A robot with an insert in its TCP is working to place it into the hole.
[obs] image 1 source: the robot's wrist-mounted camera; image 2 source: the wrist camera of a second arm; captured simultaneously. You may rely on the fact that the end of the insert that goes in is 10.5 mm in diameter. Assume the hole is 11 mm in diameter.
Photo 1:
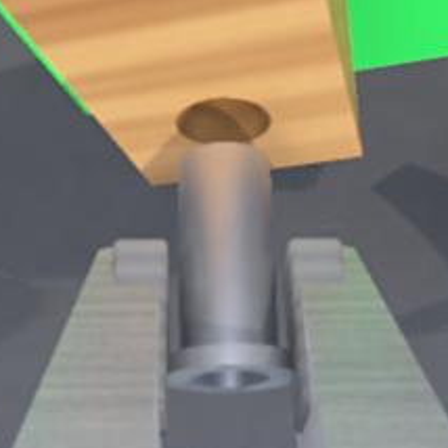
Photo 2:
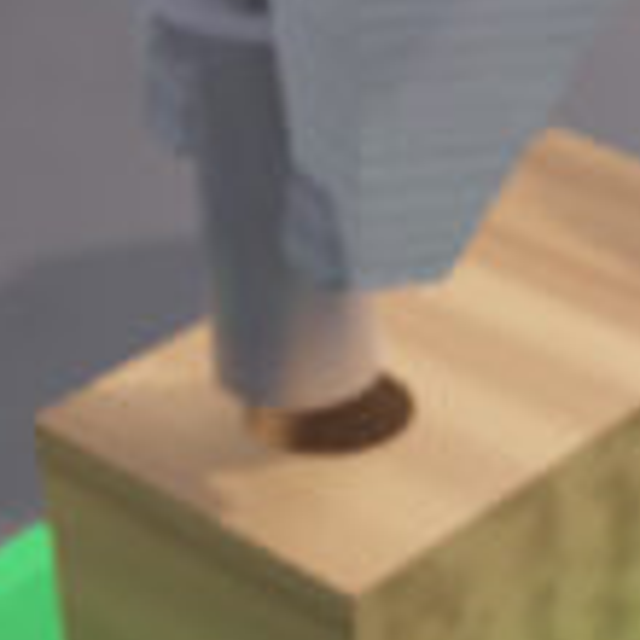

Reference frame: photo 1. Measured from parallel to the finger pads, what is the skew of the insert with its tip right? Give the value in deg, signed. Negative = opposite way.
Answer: 0

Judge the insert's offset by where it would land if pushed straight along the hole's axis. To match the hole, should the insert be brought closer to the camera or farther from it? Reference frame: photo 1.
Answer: Closer

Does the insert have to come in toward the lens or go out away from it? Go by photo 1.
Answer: in
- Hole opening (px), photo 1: [223, 123]
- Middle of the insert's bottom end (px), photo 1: [224, 163]
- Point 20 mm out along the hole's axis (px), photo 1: [227, 288]
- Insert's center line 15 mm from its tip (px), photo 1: [227, 287]
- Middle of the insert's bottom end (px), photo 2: [296, 363]
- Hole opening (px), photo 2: [329, 408]
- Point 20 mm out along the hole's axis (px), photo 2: [315, 122]
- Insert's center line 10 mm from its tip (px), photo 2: [288, 221]
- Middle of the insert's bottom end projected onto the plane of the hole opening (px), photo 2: [299, 419]
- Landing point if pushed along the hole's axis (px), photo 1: [223, 132]
